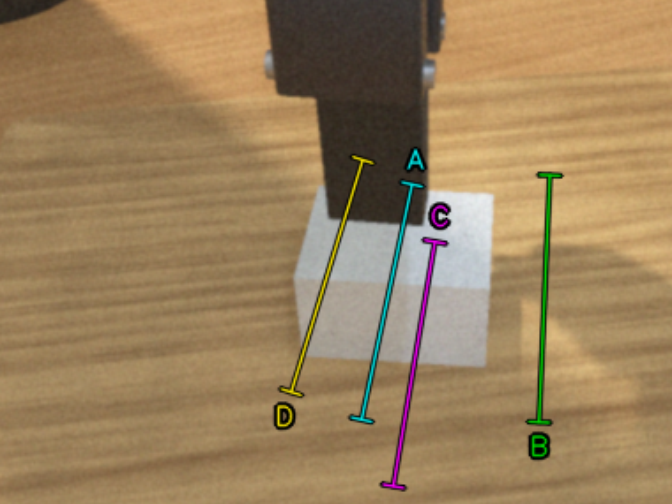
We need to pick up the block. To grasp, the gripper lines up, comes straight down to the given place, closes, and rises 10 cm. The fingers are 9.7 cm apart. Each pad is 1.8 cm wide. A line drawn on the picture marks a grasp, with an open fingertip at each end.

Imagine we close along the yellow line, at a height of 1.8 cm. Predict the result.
It's held firmly, and lifts cleanly.
